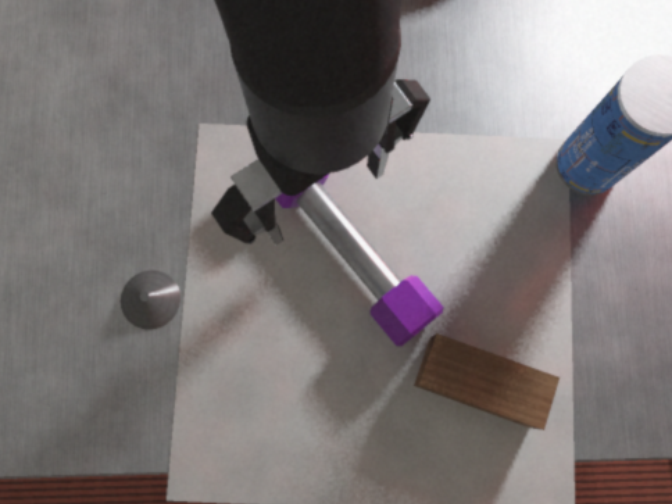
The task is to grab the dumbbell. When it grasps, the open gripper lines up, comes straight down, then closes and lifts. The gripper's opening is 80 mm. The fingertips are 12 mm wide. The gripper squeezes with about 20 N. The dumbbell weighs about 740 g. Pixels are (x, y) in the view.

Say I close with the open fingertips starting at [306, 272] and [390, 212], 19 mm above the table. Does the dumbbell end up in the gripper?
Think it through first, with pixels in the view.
Way in: clear.
The fingers overlap it by 14 mm from their tips.
Width at the pads: 24 mm
Once gripped, the pads press on it head-on.
Weight: about 740 g
Center of mass: [349, 241], 1 mm horizontally from the middle of where it's gripped
The pads can hold that.
Answer: Yes
